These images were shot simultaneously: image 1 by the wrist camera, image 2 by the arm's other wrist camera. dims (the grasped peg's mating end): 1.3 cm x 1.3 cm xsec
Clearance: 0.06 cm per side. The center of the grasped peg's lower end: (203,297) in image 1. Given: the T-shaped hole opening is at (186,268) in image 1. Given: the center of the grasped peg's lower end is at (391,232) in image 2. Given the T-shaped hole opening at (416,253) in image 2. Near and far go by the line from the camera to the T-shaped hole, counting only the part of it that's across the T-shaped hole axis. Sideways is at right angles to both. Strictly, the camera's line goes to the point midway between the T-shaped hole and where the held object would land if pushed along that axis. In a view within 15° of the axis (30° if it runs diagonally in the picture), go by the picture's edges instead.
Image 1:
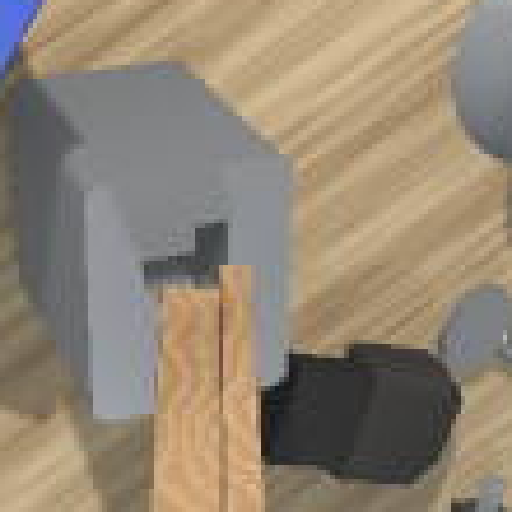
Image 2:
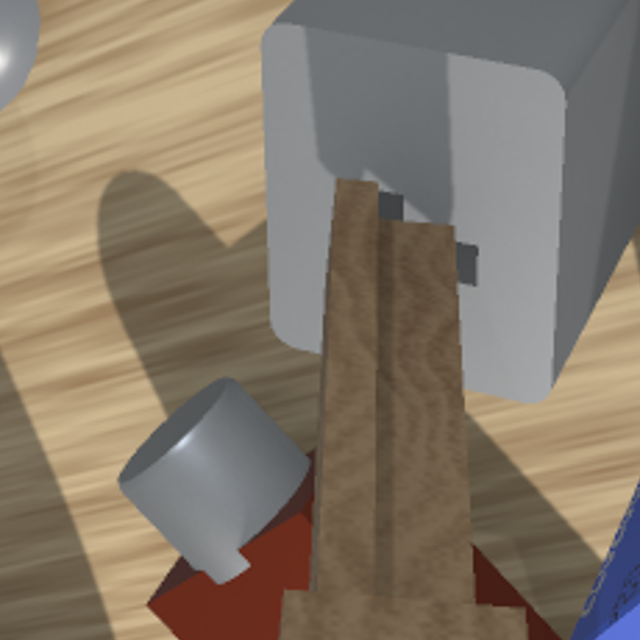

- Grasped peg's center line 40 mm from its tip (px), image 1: (203,461)
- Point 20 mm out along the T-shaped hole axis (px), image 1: (235,331)
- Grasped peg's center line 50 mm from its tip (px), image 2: (392,538)
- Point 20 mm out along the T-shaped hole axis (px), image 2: (345,357)
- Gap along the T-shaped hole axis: 3 mm
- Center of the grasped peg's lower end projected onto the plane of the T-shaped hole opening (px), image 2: (401,219)
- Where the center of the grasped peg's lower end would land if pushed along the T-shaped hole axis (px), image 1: (196,288)
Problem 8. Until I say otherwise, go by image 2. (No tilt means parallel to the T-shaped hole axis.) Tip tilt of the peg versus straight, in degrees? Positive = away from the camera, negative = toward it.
+12.6°
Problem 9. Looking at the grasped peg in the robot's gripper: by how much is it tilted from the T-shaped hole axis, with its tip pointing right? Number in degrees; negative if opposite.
-17.7
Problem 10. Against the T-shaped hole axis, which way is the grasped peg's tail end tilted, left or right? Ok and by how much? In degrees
Right, 17.7 degrees
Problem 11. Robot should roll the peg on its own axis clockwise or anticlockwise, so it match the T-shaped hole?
anticlockwise
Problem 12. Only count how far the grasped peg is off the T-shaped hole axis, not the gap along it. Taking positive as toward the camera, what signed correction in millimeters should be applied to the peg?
-3 mm
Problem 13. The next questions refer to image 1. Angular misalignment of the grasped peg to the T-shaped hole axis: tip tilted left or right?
Right
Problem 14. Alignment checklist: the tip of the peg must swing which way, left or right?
left
